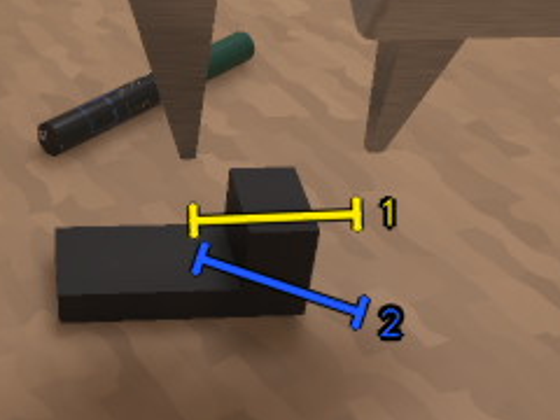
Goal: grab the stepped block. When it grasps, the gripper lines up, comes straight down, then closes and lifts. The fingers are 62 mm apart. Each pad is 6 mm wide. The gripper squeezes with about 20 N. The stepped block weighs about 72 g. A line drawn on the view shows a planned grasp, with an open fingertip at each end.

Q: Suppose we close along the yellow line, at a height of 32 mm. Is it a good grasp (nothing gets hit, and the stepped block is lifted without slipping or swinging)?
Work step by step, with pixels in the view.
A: Open fingertips: (193, 220) and (356, 214)
Way in: clear.
The fingers overlap it by 7 mm from their tips.
Width at the pads: 24 mm
Once gripped, the pads press on it head-on.
Weight: about 72 g
Center of mass: (208, 255), 22 mm horizontally from the middle of where it's gripped
The pads can hold that.
Answer: Yes.
